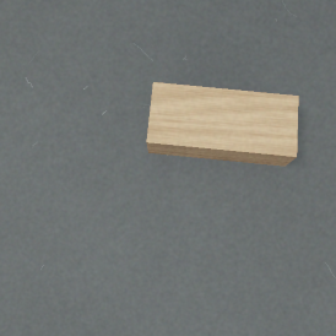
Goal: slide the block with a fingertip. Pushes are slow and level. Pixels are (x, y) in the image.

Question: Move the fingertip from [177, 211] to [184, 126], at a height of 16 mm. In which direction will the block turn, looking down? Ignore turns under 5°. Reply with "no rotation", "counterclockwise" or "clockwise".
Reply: clockwise
